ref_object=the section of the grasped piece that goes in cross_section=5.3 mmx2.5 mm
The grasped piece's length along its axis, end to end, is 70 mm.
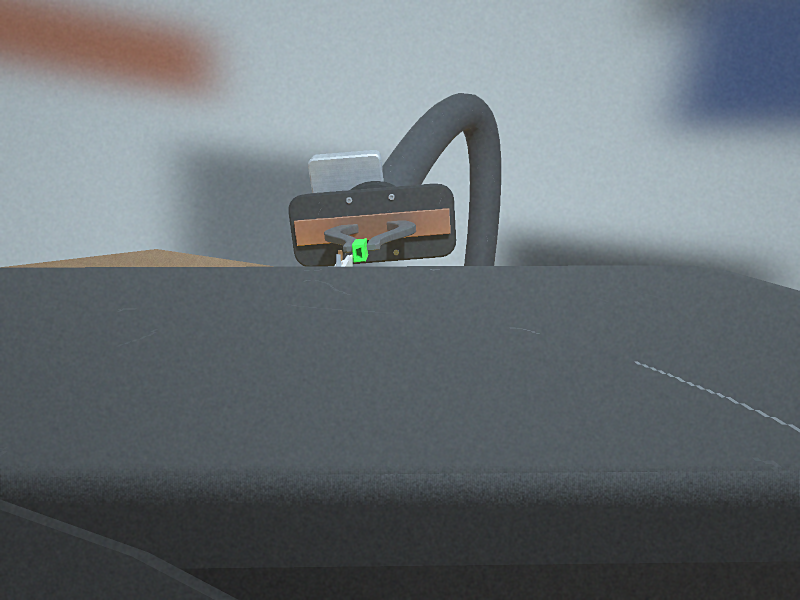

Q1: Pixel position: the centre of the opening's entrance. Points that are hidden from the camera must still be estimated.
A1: [358, 253]

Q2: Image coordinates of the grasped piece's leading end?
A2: [349, 259]

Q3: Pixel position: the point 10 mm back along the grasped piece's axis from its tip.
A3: [347, 263]

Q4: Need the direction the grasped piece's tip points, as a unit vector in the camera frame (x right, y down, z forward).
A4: [-0.02, -0.24, 0.97]

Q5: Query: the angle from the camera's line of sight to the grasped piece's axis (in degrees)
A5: 11

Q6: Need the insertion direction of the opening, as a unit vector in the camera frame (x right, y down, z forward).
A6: [-0.01, -0.24, 0.97]

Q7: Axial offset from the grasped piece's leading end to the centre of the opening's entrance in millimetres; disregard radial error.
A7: Unclear from nearly end-on: probably 0 to 26 mm. A look from the side would settle it.

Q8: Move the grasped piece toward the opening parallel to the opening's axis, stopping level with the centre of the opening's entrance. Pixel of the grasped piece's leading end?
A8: [354, 252]

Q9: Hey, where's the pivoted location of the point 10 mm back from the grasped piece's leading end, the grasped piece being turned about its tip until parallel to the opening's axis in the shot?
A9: [347, 263]

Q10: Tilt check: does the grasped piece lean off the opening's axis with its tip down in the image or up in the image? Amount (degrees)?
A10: 0°

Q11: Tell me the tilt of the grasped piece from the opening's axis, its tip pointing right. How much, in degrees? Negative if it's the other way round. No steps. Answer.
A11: 0
